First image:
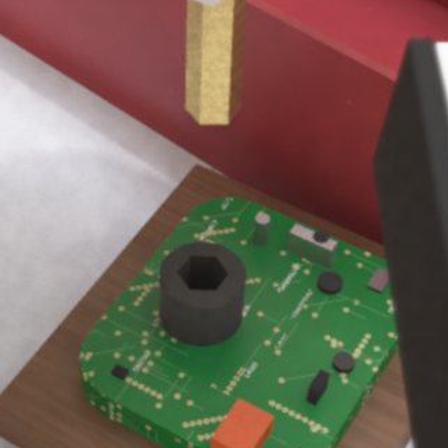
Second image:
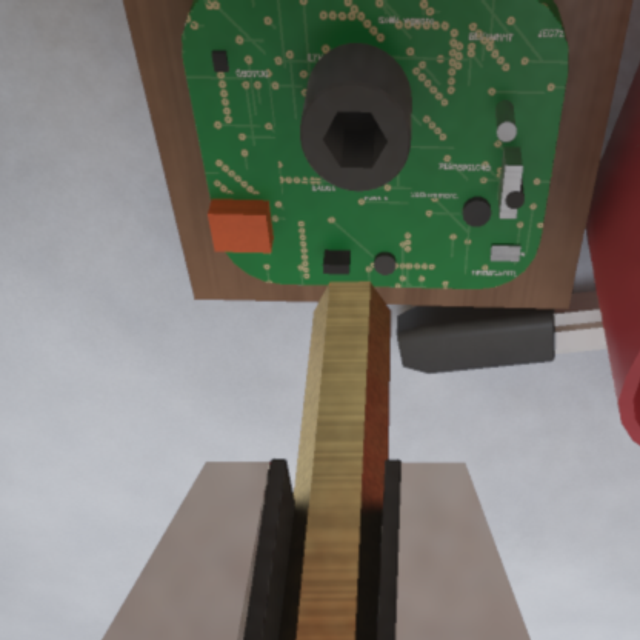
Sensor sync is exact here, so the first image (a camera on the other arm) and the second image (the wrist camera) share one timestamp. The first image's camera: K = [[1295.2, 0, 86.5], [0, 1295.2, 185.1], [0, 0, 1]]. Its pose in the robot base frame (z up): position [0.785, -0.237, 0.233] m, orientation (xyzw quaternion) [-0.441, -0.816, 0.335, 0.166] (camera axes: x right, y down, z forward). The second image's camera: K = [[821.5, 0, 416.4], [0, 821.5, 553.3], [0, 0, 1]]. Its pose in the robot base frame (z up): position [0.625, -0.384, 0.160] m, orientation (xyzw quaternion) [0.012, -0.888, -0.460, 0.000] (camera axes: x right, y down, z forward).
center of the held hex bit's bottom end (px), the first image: (213, 110)
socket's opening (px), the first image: (203, 273)
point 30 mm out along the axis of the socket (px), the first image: (209, 168)
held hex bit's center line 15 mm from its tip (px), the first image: (215, 44)
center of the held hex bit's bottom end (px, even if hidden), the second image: (352, 308)
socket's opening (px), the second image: (355, 140)
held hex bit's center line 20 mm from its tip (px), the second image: (345, 418)
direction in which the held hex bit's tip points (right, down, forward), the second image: [-0.01, -0.80, 0.60]
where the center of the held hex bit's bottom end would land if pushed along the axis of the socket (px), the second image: (367, 134)
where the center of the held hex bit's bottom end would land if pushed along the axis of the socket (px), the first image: (203, 264)
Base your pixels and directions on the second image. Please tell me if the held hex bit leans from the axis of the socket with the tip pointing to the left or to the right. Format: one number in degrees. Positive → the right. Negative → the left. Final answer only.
-1
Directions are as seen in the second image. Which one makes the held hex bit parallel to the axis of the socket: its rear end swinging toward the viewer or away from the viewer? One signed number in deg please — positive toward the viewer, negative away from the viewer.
-2
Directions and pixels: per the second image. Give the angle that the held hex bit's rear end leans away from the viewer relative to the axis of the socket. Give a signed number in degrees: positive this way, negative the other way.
-2
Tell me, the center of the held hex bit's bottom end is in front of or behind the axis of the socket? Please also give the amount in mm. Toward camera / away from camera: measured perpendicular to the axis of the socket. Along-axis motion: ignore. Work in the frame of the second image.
in front, 1.3 mm
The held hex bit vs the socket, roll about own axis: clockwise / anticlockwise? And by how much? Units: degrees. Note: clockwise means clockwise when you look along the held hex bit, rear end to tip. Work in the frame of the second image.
anticlockwise, 2 deg
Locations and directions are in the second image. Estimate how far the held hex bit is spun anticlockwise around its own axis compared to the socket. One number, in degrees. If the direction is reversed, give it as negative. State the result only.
2
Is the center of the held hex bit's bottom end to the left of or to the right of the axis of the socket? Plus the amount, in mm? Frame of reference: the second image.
right, 1.8 mm
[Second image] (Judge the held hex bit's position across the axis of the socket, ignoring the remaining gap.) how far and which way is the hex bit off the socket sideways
1.8 mm right
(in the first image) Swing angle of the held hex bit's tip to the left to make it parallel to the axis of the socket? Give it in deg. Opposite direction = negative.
1
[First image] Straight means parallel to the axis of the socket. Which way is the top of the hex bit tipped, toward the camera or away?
away
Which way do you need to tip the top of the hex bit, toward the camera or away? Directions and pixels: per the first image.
toward
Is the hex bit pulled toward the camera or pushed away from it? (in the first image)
pushed
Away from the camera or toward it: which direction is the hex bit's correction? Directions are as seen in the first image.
Toward the camera.
